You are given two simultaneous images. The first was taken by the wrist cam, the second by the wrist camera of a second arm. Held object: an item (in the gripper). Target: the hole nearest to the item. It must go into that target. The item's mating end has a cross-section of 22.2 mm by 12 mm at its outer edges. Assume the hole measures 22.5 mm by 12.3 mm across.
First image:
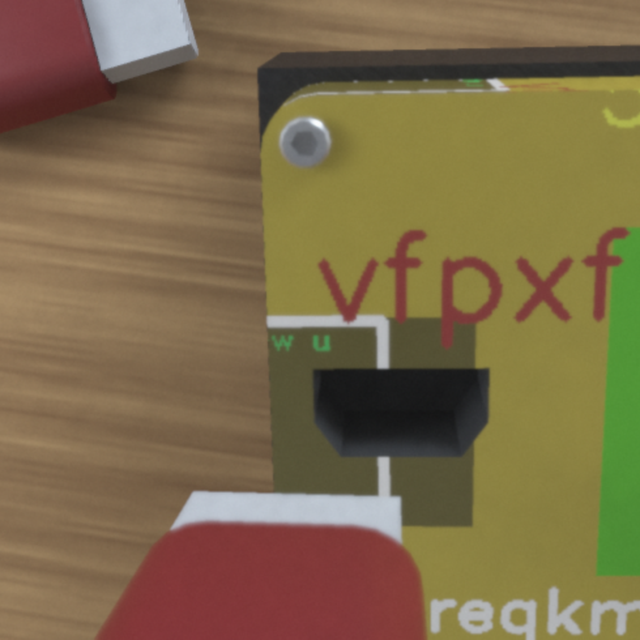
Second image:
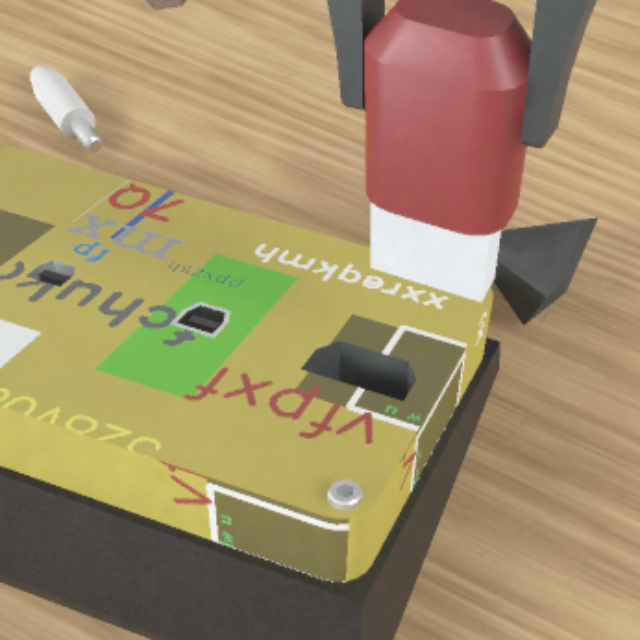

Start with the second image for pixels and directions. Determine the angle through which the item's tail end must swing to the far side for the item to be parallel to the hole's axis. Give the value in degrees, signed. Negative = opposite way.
9
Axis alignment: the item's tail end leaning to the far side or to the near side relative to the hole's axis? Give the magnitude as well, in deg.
near side, 9 degrees
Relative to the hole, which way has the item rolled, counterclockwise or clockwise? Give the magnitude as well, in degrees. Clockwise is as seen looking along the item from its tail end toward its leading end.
clockwise, 1 degree
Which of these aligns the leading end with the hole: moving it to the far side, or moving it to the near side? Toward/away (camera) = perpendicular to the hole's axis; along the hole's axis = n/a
near side
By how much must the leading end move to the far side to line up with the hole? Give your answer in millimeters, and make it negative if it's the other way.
-1.0
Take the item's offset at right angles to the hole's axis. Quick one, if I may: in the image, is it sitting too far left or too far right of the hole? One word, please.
right
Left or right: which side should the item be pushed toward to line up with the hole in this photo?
left
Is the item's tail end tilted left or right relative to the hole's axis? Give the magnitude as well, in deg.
left, 2 degrees
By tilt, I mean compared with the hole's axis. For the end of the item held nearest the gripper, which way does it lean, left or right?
left
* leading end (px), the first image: (296, 547)
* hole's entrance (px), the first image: (401, 413)
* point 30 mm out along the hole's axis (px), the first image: (406, 527)
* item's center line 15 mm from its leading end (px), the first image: (281, 605)
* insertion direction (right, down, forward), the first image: [0.05, -0.27, 0.96]
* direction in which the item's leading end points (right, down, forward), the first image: [0.06, -0.12, 0.99]
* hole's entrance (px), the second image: (363, 367)
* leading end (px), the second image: (437, 266)
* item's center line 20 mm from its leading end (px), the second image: (443, 177)
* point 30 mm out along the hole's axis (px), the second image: (370, 240)
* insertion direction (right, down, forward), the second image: [-0.10, 0.72, 0.68]
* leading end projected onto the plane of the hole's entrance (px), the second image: (425, 370)
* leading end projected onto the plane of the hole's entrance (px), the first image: (310, 449)
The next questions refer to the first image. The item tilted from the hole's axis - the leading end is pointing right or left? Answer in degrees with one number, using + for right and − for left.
1
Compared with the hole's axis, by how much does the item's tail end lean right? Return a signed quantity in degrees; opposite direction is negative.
-1
